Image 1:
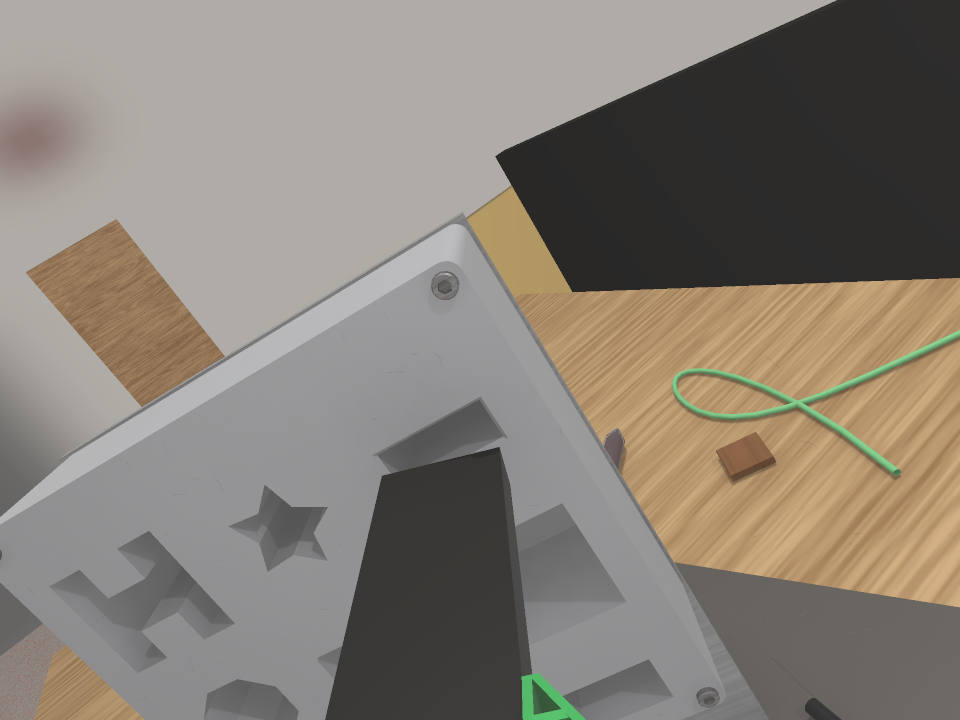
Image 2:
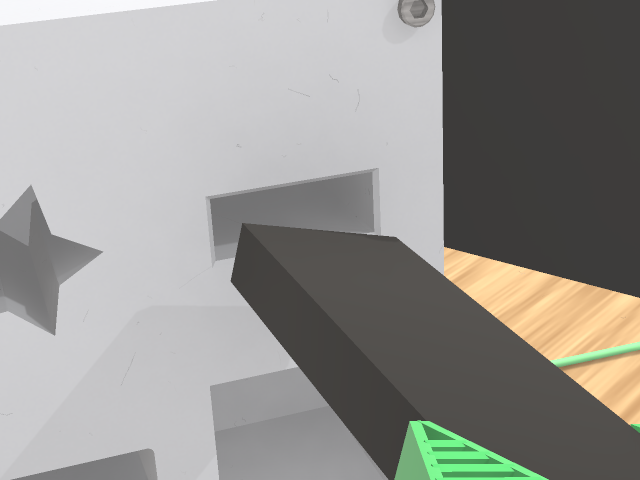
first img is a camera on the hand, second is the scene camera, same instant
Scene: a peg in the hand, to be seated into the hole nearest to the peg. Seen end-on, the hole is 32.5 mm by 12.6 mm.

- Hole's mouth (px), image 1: [439, 447]
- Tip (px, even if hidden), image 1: [446, 477]
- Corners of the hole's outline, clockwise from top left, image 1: [376, 456], [479, 401], [503, 438], [402, 491]
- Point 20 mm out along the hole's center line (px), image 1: [434, 488]
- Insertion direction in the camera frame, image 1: [0.01, -0.37, 0.93]
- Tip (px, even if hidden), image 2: [312, 256]
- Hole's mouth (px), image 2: [296, 217]
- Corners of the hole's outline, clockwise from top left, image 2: [211, 200], [374, 173], [376, 233], [216, 262]
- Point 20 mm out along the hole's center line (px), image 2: [331, 255]
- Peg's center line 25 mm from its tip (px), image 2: [366, 309]
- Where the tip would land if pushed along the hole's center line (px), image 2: [297, 239]
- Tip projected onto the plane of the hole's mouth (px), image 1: [448, 460]

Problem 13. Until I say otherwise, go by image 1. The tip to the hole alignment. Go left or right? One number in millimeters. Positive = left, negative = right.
2.8

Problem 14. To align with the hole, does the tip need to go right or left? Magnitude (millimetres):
Left, 2.8 mm

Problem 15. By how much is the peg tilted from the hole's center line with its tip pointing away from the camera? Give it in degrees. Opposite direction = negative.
2

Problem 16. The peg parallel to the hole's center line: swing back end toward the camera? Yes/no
No

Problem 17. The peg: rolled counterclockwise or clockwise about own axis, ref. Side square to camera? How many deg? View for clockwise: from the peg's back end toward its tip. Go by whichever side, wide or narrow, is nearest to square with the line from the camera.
Counterclockwise, 19°

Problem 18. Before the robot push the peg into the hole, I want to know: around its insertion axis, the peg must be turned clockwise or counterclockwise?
Counterclockwise

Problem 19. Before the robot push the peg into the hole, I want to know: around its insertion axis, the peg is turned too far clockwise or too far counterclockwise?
Too far clockwise

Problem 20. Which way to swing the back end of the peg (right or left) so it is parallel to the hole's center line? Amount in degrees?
Left, 2°

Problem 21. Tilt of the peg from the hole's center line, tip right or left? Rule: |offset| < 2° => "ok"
ok

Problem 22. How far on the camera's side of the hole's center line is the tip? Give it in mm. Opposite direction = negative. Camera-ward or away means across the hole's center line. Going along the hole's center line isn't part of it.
-3.5
